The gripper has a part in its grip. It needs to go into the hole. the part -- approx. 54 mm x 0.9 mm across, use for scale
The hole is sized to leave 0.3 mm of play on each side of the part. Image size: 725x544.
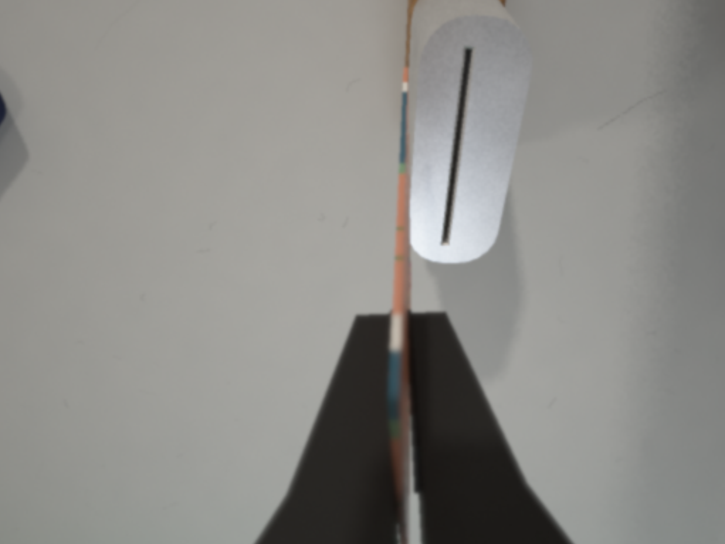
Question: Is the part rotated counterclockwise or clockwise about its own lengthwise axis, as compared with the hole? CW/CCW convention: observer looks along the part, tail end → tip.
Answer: counterclockwise
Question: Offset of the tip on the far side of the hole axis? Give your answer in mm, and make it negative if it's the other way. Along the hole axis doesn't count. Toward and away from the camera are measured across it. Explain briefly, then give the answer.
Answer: Tip at (408, 183), hole at (455, 160)
Gap along the axis ≈ 13.9 mm
Pushed straight in, it lands at (406, 158)
Its miss has a component of 11.2 px closer to the camera
Scale that way ≈ 3.49 px/mm
Offset = 11.2 / 3.49 = 3.2 mm
Answer: -3.2
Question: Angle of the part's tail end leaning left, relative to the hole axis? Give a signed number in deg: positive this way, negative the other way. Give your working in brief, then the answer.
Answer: Tip at (408, 183)
50 mm back along its center line: (405, 325)
If it were straight, that would be at (418, 322)
The difference has a component of 13.2 px left
At about 5.61 px/mm, that's 13.2 / 5.61 = 2.4 mm
Its tail end leans asin(2.4 / 50) = 3° that way, so its tip points right
Answer: +3
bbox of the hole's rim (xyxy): [442, 52, 472, 242]
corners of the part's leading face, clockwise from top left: (403, 73), (407, 73), (411, 264), (408, 264)
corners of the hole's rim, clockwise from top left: (465, 52), (472, 53), (447, 242), (442, 241)
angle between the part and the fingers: 5°
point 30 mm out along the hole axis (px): (469, 220)
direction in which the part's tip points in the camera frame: [0.00, -0.71, 0.71]
